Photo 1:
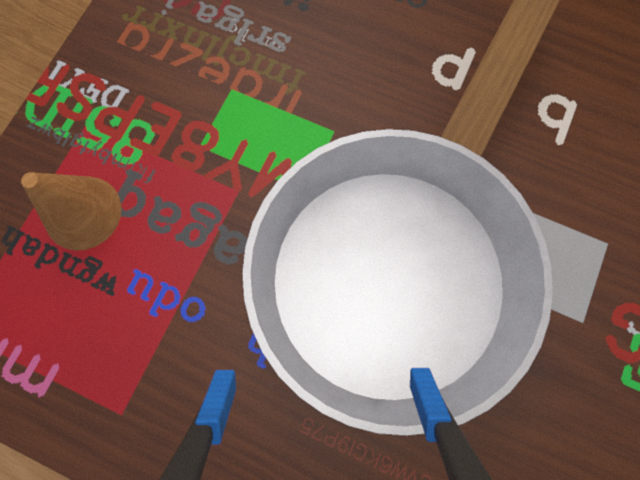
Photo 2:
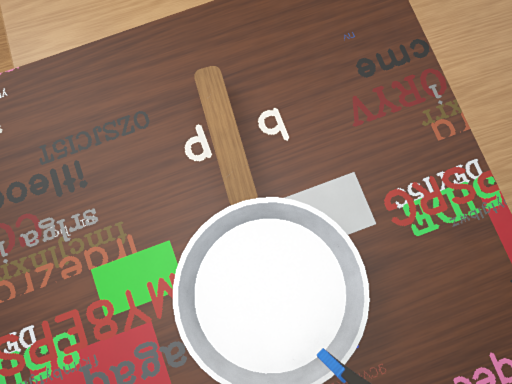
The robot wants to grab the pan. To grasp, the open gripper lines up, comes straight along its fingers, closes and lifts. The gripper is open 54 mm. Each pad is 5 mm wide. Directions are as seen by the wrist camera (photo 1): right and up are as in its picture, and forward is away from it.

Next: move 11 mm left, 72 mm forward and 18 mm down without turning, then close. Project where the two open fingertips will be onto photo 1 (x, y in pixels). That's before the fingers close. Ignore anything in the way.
[241, 372] and [357, 371]

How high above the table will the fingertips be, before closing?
21 mm

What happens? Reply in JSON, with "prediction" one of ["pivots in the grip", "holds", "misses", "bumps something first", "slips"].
{"prediction": "pivots in the grip"}

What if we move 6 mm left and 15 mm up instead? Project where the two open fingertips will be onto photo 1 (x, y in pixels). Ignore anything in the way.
[215, 330] and [389, 328]

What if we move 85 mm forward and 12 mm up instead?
[266, 303] and [376, 301]
